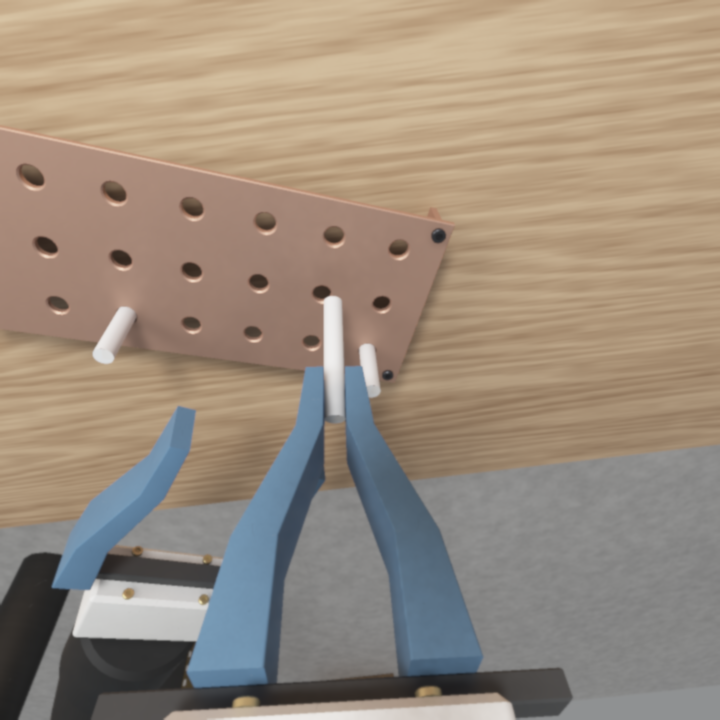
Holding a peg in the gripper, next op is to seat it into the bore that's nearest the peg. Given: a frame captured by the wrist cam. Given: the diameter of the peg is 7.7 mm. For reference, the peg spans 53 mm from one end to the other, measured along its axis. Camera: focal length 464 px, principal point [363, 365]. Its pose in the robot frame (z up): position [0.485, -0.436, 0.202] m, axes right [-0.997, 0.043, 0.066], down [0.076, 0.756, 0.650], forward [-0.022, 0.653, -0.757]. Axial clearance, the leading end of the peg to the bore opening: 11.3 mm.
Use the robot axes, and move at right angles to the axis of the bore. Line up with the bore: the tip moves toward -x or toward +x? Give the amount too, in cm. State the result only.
0.49 cm +x

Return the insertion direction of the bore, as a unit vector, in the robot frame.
[0.00, 0.00, -1.00]

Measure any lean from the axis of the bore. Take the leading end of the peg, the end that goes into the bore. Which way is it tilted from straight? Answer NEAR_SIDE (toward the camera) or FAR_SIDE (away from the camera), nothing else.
NEAR_SIDE

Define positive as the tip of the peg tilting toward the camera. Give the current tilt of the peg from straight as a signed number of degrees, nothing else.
19

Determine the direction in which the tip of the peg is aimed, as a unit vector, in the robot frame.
[-0.03, -0.33, -0.94]

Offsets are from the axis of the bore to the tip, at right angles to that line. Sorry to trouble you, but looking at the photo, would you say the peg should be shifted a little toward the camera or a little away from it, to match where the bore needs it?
away

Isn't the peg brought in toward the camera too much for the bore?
Yes

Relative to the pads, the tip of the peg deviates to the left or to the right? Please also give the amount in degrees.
0°

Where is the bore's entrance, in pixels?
[321, 294]

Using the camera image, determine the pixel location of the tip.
[332, 302]

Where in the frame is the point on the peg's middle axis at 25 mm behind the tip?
[333, 352]

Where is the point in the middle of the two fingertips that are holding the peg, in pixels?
[334, 386]

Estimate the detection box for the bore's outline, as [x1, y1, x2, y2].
[312, 286, 331, 302]

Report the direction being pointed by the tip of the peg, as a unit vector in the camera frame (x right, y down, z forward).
[-0.05, -0.86, 0.50]

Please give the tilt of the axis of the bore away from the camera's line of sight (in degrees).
32

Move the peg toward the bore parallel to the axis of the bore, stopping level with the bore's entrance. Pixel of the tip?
[332, 287]
